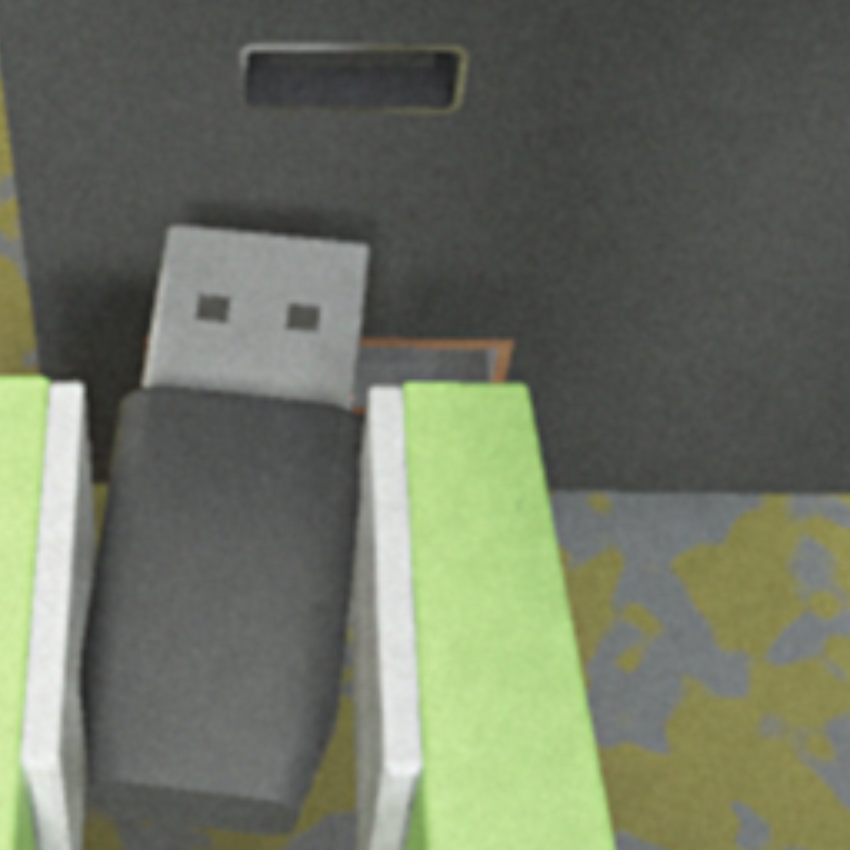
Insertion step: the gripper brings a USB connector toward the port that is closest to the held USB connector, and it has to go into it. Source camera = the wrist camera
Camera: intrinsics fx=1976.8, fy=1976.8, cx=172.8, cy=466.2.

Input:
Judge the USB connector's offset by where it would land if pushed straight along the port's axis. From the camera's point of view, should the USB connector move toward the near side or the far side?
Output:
Toward the near side.
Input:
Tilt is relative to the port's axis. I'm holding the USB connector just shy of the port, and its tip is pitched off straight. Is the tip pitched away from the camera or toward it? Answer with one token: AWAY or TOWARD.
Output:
TOWARD
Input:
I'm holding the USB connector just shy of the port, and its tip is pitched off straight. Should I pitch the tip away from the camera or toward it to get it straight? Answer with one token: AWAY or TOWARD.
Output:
AWAY
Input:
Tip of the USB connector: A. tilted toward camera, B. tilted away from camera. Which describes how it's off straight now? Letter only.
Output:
A
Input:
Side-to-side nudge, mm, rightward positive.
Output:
5.1 mm
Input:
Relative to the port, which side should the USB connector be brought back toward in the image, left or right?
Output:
Right
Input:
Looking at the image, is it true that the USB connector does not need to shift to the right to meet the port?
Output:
No
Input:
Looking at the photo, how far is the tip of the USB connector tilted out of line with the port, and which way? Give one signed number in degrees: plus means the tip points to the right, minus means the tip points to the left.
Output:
6.6°
